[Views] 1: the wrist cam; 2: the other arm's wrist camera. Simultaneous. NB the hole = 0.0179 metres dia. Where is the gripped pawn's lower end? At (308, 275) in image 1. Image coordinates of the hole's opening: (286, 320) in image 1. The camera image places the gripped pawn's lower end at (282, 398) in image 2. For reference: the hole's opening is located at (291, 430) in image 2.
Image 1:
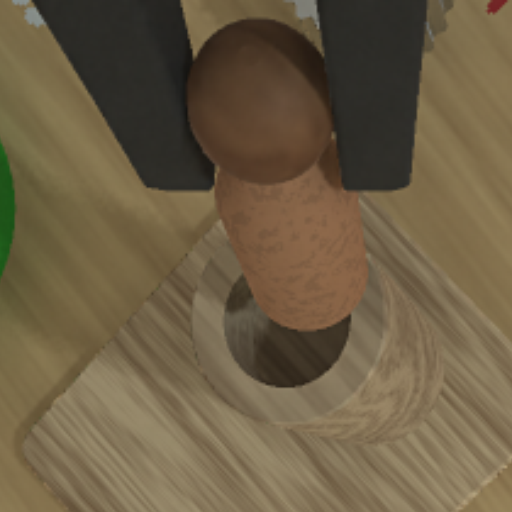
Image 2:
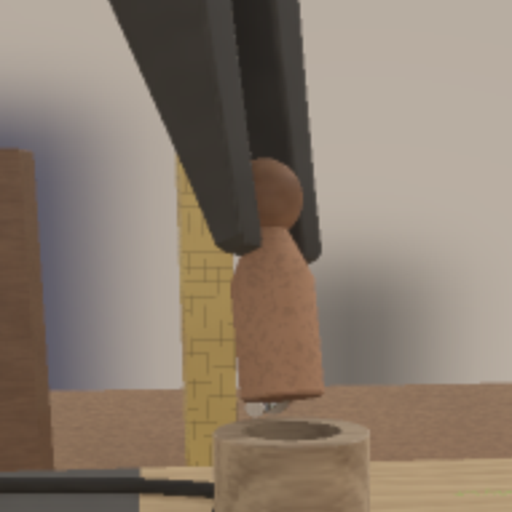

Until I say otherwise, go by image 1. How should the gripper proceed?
Swing the gripped pawn's rear end 10° left and 12° down in the image, pivoting on its leading end. Move the gripped pawn 5 mm left and 5 mm down in the image. Then push it straight in.
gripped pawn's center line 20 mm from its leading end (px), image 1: (286, 194)
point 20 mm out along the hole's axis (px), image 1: (232, 288)
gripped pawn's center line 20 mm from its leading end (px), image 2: (272, 288)
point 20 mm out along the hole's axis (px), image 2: (290, 317)
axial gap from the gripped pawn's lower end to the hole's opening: 5 mm
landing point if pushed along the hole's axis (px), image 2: (283, 424)
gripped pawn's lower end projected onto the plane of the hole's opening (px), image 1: (318, 283)

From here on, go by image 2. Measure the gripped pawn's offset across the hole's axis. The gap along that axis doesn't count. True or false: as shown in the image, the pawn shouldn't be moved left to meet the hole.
True

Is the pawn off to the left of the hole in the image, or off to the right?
It's off to the left.
